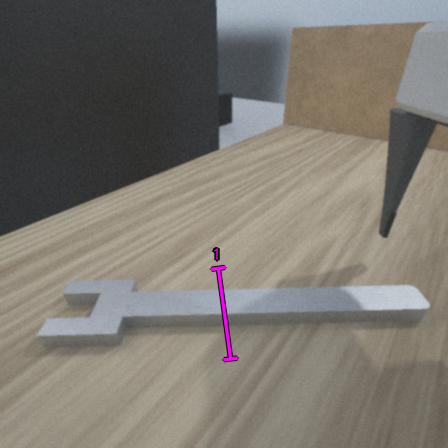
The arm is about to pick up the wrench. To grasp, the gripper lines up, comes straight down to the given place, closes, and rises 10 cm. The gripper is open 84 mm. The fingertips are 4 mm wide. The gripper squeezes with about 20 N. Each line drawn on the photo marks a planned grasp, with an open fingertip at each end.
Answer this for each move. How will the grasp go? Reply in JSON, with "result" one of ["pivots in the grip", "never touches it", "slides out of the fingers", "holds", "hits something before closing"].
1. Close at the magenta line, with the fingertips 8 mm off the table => {"result": "holds"}
